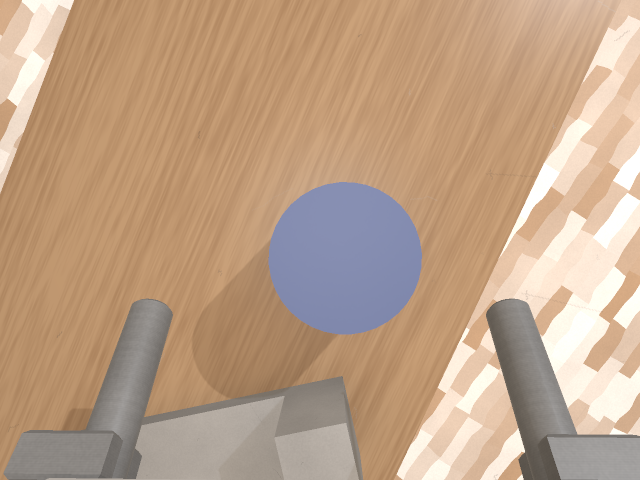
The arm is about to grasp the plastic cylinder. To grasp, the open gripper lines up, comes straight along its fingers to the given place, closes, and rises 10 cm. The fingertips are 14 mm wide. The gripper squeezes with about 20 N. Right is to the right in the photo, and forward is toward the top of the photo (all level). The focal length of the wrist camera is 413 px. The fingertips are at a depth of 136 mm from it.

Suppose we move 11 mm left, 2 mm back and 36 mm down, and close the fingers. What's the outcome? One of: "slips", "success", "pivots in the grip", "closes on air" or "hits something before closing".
slips

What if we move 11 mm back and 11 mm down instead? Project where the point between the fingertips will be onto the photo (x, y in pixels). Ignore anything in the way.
(328, 331)
